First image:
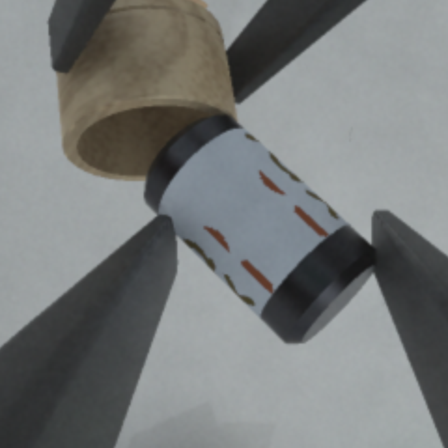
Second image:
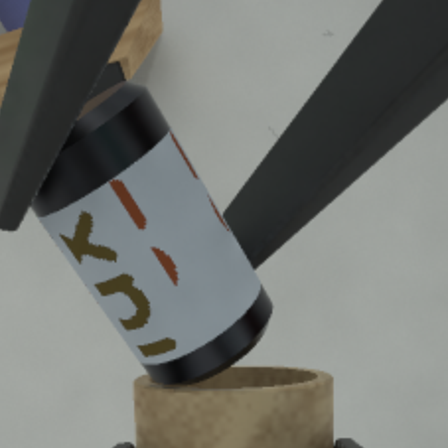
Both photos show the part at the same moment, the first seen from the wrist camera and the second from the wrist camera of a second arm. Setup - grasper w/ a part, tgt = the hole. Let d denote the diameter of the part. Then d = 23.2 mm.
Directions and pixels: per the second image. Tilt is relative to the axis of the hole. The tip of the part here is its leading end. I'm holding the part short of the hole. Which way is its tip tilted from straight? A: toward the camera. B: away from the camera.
B
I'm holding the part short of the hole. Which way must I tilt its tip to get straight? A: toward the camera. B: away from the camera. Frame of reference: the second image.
A
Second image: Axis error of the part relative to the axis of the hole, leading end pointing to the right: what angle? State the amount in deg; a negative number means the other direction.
29
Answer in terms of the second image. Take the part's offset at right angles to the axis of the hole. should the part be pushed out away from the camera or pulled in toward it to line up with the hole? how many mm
pushed out away from the camera, 7 mm
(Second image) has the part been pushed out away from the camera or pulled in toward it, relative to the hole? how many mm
pulled in toward the camera, 7 mm
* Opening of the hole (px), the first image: (153, 143)
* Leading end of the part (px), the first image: (184, 155)
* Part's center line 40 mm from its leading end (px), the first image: (335, 300)
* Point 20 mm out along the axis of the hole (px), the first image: (165, 237)
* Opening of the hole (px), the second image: (233, 376)
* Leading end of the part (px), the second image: (216, 348)
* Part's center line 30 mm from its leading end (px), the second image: (113, 187)
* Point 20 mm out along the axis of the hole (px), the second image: (230, 258)
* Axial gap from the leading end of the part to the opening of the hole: 6 mm
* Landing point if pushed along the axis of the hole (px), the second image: (217, 382)
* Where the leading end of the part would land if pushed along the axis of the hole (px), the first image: (180, 129)
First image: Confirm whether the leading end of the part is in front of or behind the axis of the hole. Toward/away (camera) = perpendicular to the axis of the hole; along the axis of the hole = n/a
In front
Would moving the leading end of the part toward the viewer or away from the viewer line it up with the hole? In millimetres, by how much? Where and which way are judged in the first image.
Away, 5 mm
